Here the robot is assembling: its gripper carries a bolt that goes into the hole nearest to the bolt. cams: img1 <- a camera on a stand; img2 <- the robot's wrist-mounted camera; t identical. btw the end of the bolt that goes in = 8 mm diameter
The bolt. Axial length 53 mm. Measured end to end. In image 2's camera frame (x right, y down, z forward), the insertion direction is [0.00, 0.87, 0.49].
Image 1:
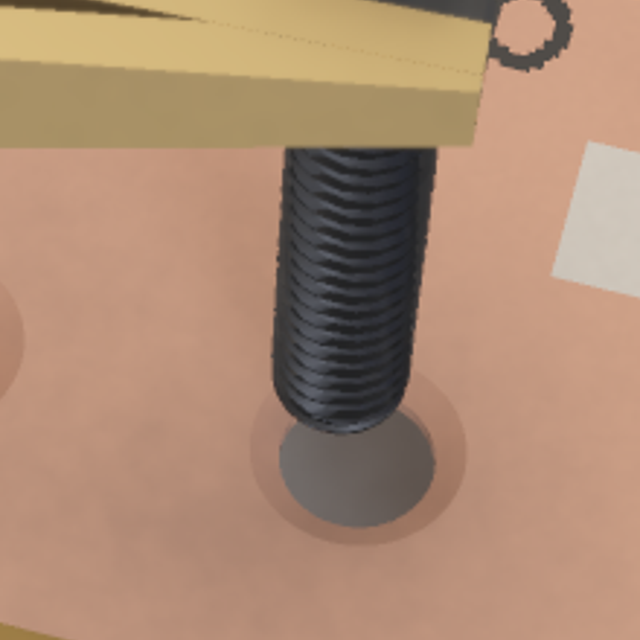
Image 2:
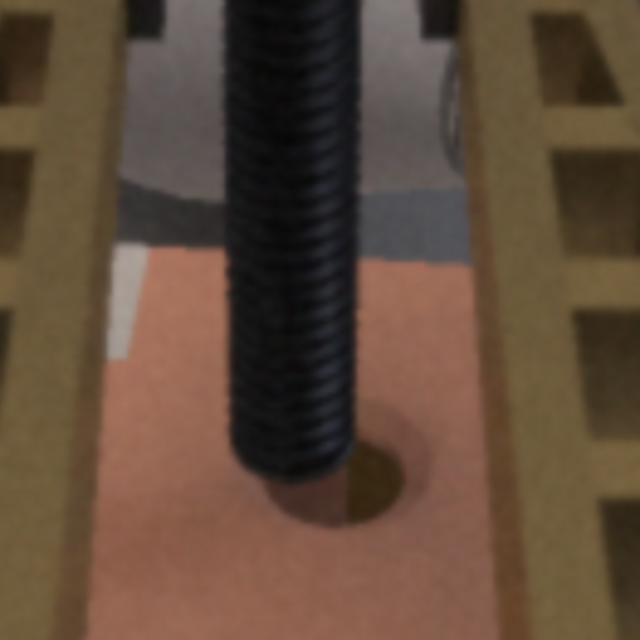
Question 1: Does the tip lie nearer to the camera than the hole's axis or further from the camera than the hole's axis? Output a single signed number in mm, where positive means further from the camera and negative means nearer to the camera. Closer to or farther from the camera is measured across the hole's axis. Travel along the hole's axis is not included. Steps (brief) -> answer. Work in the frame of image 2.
Image 2: tip at (292, 442), hole at (333, 462)
Image 1: tip at (339, 377), hole at (358, 449)
Let g be the gap along the axis, d the offset away from image 2's camera, and s the offset to the right in image 2
s ≈ -2.6 mm
In image 2 it looks 1.2 mm out along the axis: 0.71 g + 0.7 d + 0.01 s = 1.2
In image 1 it looks -1.5 mm across the axis (right is positive): 1.0 d - 0.08 s = -1.5
Solving: g = 3.4 mm, d = -1.7 mm
=> -1.7
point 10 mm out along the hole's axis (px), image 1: (367, 361)
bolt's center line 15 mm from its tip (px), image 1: (352, 236)
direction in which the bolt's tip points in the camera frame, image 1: [-0.02, 0.43, 0.90]
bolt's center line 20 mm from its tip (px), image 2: (292, 188)
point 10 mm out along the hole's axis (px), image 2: (334, 341)
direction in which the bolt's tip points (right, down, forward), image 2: [0.00, 0.87, 0.49]
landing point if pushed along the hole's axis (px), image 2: (292, 481)
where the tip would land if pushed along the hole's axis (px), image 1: (337, 405)
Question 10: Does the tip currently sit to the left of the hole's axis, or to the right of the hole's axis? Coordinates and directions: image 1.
left
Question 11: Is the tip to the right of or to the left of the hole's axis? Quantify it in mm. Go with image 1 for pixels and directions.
1.4 mm left
